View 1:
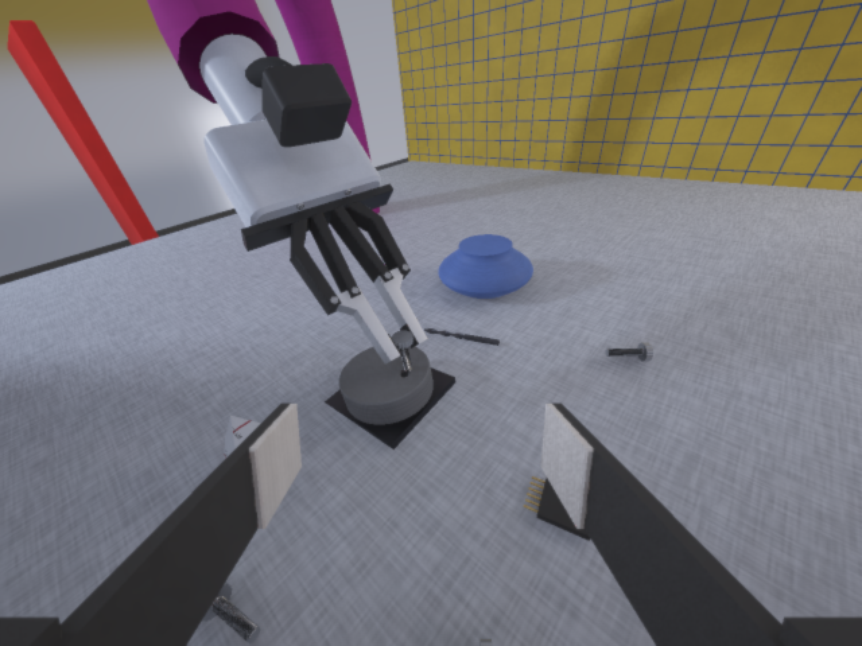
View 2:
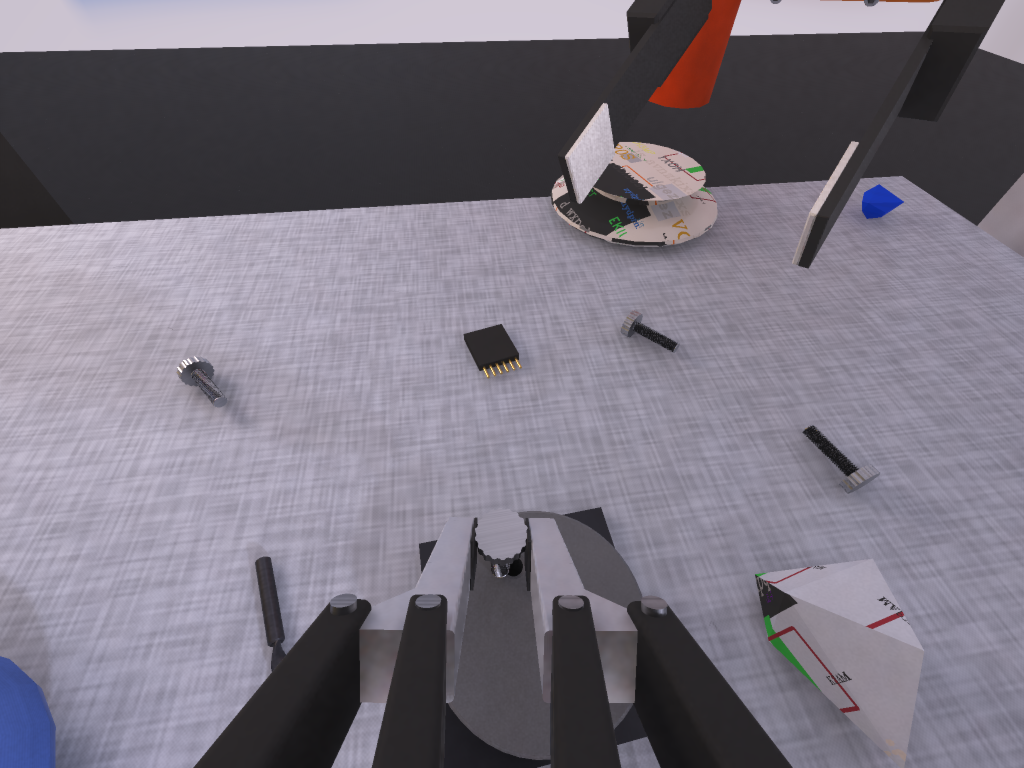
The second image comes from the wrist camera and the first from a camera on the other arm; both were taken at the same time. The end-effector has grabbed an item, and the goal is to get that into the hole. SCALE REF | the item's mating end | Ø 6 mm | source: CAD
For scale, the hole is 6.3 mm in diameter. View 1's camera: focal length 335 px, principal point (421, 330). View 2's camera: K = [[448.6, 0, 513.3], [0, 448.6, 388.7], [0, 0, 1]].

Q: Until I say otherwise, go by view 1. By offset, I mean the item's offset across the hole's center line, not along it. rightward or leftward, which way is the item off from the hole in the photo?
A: rightward
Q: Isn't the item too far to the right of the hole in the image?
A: Yes
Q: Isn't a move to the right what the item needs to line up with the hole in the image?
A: No
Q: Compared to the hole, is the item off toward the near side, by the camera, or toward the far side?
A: Toward the far side, 3.0 mm.
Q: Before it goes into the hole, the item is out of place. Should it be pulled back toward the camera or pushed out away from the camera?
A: Pulled back
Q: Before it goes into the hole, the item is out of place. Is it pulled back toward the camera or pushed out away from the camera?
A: Pushed out
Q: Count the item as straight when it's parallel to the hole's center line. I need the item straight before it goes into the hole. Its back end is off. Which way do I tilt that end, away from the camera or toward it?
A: Away from the camera.
